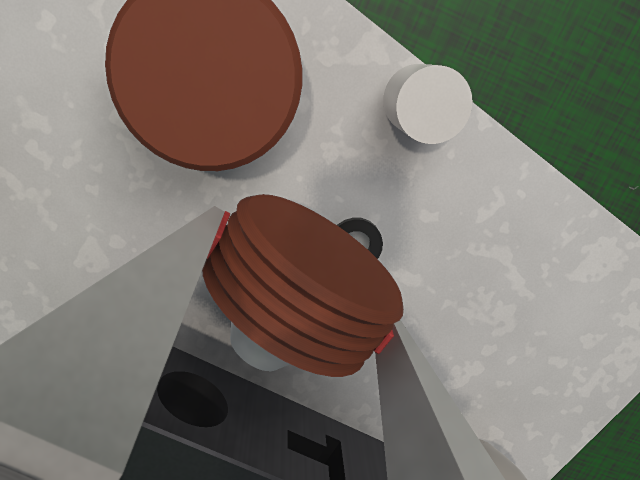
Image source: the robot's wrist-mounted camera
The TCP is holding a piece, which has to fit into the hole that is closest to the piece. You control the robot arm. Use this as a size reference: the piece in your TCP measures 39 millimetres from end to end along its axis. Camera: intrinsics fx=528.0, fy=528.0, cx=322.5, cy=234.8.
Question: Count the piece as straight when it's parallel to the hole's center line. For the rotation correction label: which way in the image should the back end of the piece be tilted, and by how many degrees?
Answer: Left, 3°
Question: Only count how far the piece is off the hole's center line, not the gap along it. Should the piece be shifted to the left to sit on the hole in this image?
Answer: Yes
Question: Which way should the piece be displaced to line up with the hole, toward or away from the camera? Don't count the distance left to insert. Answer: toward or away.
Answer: away
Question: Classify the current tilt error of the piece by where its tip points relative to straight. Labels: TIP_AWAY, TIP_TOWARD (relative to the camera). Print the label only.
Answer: TIP_AWAY
